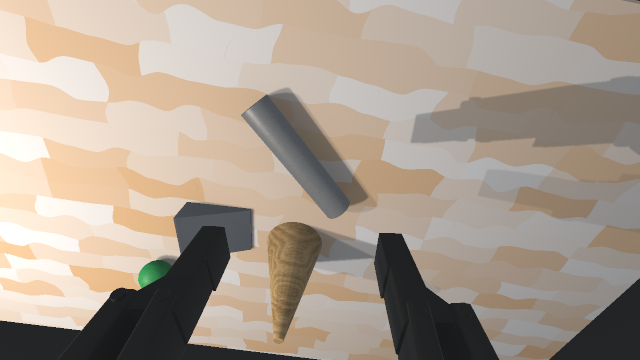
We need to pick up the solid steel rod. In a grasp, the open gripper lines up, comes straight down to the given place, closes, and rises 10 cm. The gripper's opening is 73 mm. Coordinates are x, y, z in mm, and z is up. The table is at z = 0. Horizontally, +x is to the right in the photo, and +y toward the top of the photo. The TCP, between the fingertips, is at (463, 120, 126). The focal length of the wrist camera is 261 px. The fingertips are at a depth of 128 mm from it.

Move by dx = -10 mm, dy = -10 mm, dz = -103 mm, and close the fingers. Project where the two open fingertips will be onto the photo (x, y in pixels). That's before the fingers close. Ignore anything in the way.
(259, 167) and (344, 170)

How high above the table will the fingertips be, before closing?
24 mm

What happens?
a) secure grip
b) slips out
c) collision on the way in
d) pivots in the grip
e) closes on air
b

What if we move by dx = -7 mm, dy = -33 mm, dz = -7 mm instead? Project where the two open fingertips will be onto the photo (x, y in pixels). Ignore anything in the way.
(229, 276) and (355, 281)

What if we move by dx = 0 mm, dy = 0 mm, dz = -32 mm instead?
(245, 205) and (368, 210)

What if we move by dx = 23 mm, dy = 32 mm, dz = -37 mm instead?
(281, 152) and (414, 157)

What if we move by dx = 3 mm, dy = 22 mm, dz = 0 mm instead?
(226, 206) and (388, 212)
